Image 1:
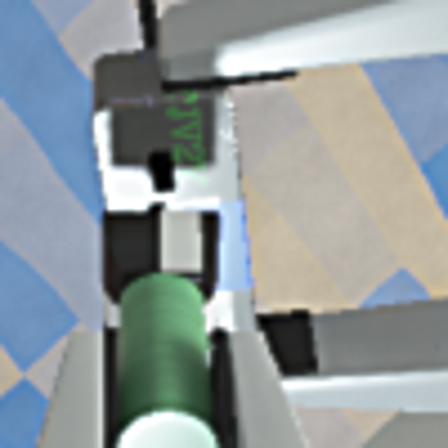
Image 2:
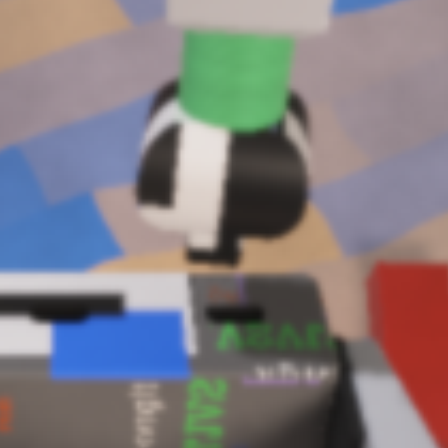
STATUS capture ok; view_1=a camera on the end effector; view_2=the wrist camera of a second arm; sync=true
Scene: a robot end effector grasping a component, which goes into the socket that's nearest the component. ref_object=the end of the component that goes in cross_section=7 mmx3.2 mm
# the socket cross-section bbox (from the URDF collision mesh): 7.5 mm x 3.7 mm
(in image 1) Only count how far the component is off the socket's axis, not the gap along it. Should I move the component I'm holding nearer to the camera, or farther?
I should move it nearer.

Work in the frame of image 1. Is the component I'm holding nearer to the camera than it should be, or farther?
It's farther than it should be.

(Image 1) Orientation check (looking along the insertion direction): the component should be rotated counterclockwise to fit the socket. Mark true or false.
True

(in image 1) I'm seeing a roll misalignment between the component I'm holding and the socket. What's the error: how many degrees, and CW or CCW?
8° CW

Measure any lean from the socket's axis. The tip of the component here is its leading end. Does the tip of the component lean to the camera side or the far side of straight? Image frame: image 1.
It leans to the far side, by 2°.

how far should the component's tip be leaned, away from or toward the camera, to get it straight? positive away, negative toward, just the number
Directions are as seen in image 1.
-2°

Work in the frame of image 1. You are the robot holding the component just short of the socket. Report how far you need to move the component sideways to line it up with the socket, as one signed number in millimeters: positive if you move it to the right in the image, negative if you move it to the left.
+1 mm

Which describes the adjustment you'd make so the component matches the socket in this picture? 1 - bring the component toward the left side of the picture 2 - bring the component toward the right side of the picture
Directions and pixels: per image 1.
2
